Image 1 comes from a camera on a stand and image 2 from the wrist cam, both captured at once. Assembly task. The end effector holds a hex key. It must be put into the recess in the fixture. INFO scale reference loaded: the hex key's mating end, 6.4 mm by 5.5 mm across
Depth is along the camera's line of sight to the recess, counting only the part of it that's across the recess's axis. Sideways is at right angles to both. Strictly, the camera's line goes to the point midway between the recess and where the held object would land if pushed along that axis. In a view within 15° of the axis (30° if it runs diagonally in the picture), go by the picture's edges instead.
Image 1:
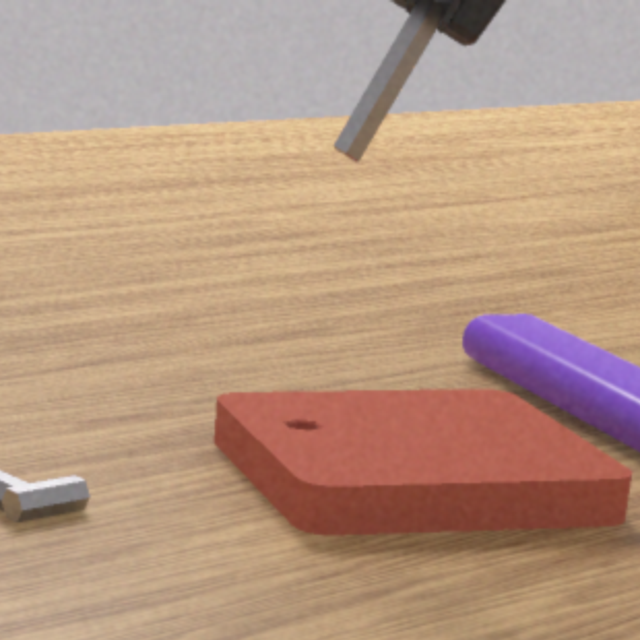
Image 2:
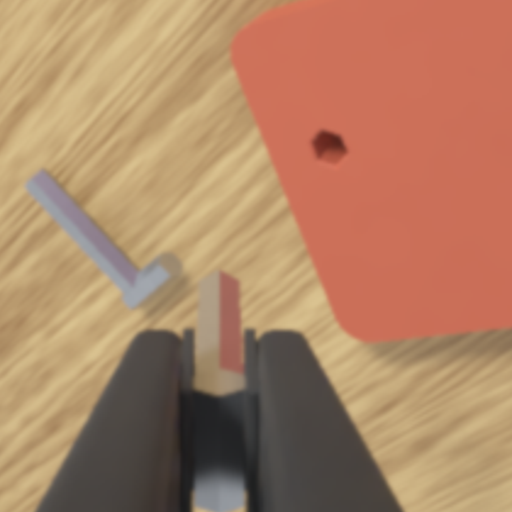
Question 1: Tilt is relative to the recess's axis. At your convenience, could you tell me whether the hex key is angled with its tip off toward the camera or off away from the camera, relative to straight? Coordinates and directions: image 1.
Toward

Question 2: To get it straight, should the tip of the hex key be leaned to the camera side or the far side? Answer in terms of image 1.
Lean it 9° to the far side.

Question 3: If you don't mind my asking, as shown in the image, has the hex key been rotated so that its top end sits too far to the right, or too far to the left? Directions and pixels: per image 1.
Its top end sits 27° too far to the right.

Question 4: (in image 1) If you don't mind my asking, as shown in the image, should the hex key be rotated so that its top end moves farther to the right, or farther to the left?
Its top end should move 27° farther to the left.

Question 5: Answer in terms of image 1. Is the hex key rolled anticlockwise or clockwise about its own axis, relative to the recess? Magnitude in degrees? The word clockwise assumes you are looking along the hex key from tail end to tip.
clockwise, 22°
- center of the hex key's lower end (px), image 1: [345, 155]
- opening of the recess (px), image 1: [303, 424]
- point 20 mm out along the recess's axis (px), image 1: [311, 321]
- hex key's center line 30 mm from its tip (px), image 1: [433, 4]
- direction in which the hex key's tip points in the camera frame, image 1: [-0.50, 0.82, 0.26]
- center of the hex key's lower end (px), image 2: [219, 289]
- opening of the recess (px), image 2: [328, 149]
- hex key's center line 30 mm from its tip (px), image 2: [219, 393]
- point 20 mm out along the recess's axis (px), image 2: [283, 199]
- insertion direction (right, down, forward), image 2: [0.44, -0.44, 0.78]
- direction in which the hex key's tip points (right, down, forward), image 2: [0.00, -0.31, 0.95]
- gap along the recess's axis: 50.5 mm
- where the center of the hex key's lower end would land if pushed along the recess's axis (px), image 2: [348, 143]
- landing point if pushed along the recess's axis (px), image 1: [322, 424]
